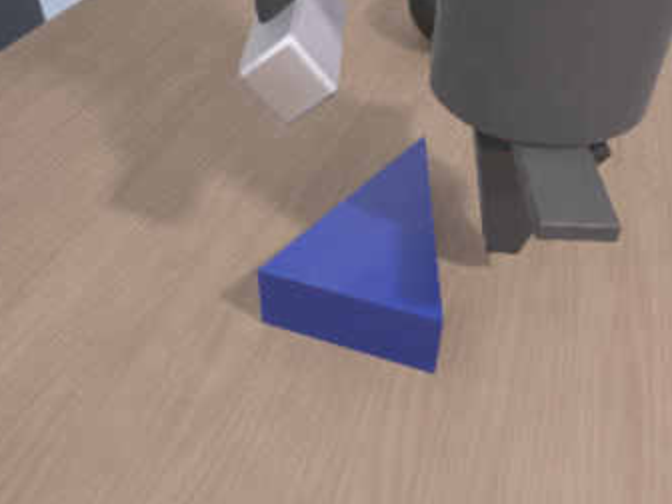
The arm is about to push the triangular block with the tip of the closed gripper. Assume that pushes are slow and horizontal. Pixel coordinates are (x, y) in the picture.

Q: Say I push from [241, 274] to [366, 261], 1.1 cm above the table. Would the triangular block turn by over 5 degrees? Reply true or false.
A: true
